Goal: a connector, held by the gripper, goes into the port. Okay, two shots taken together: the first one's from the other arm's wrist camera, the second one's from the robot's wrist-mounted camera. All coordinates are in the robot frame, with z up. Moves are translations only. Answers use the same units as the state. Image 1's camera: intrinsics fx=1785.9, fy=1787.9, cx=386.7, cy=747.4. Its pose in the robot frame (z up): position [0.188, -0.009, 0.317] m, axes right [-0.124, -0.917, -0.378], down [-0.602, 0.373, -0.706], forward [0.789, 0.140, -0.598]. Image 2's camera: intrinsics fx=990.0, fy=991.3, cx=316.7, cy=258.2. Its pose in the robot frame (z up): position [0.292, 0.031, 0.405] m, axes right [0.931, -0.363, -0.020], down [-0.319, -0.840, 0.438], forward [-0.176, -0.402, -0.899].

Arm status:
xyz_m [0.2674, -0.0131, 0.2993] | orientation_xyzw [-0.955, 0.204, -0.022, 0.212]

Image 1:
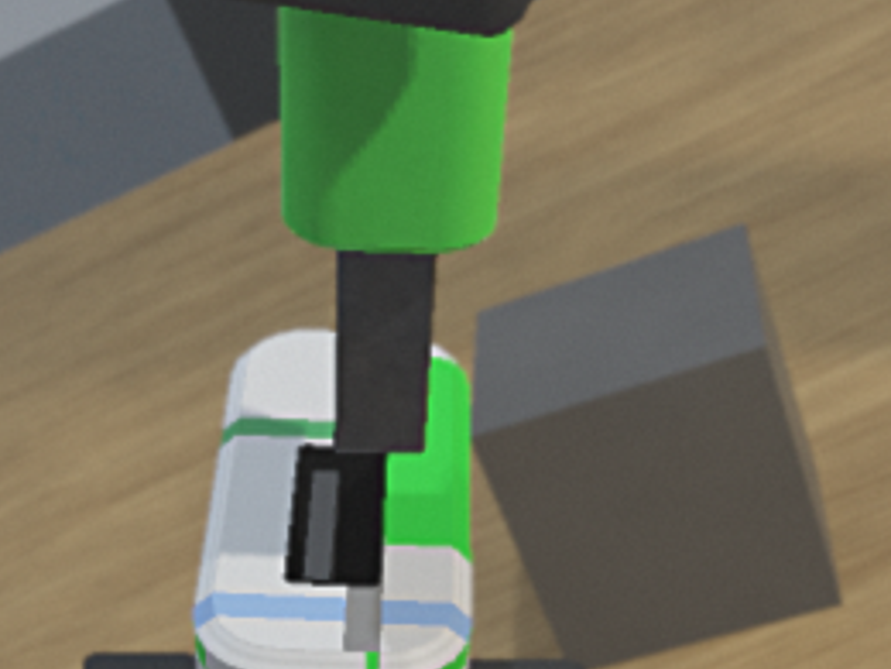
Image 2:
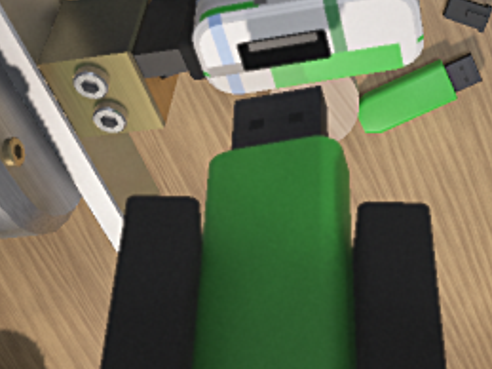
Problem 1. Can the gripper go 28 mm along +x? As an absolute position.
[0.2954, -0.0131, 0.2993]

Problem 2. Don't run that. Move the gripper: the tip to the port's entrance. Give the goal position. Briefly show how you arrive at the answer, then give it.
Now at [0.2674, -0.0131, 0.2993]
Move by [0.0021, 0.0051, -0.0069]
x: 0.2674 + 0.0021 = 0.2695
y: -0.0131 + 0.0051 = -0.0080
z: 0.2993 - 0.0069 = 0.2924
So: [0.2695, -0.0080, 0.2924]

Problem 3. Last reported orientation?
[-0.955, 0.204, -0.022, 0.212]
